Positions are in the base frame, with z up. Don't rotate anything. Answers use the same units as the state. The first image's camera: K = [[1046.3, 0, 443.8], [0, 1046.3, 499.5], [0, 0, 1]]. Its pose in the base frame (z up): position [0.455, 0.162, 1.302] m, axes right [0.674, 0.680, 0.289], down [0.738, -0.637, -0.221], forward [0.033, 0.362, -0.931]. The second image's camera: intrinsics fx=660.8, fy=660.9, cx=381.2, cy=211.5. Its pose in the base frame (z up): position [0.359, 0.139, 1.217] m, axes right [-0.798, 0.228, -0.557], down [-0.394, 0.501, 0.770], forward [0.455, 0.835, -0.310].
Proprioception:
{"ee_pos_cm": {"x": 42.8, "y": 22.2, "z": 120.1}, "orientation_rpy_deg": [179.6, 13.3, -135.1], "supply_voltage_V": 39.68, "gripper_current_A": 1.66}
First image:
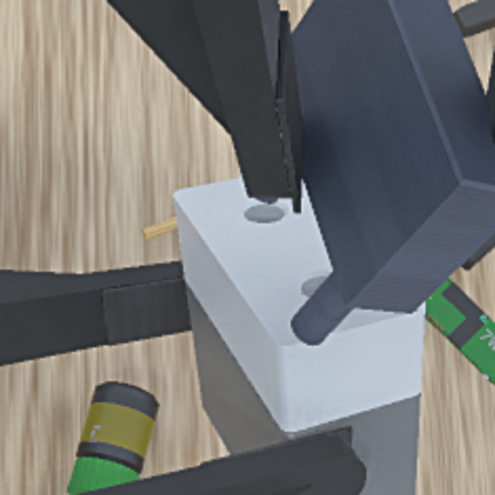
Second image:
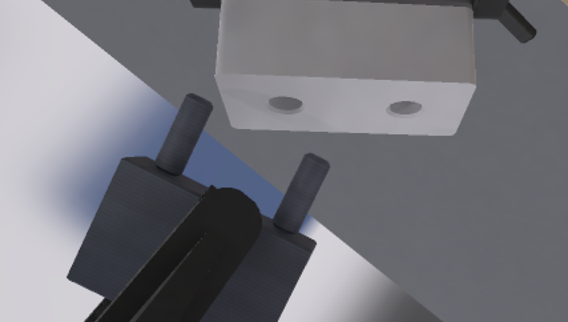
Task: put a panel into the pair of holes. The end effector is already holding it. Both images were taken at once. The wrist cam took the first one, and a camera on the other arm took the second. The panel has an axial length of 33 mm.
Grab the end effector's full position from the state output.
{"x": 42.8, "y": 22.2, "z": 120.1}
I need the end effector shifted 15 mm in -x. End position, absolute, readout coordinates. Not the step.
{"x": 41.3, "y": 22.2, "z": 120.1}
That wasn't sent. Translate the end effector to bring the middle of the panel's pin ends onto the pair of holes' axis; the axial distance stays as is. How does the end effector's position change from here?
{"x": -0.8, "y": 1.0, "z": -0.7}
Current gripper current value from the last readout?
1.66 A
